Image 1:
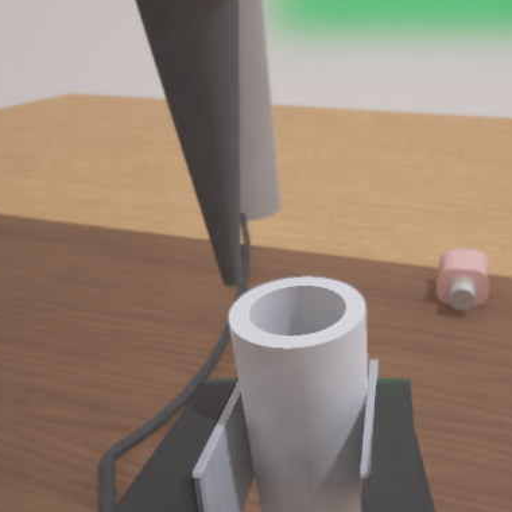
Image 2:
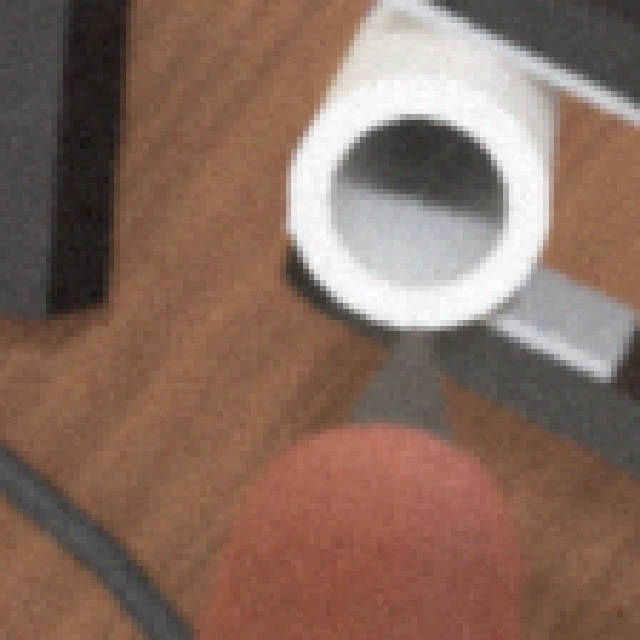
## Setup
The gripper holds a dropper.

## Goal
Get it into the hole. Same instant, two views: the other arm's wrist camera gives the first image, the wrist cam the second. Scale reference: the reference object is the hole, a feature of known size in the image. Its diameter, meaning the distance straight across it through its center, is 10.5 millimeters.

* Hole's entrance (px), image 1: [298, 308]
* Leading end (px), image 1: [232, 281]
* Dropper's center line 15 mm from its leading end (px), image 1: [209, 133]
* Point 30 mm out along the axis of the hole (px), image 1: [268, 1]
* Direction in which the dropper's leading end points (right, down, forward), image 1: [-0.01, 0.87, 0.50]
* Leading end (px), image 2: [416, 338]
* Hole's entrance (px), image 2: [418, 204]
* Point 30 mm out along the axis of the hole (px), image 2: [366, 384]
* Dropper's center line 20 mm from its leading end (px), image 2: [392, 472]
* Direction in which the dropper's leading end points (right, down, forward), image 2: [0.00, -0.36, 0.93]
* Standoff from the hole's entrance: 0.0048 m
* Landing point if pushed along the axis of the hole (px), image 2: [423, 311]
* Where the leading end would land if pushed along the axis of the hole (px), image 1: [238, 322]
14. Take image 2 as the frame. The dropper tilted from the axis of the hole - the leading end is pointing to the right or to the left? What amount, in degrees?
1° left
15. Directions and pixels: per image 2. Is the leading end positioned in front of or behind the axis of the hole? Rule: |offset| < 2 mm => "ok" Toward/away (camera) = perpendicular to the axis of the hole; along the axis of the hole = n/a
Behind
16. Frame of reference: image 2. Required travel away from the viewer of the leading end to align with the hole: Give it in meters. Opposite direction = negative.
-0.0061
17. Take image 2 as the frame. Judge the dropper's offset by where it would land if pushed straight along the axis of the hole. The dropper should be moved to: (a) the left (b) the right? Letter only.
a
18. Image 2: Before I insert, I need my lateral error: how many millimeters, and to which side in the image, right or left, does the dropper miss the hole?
1.9 mm, right
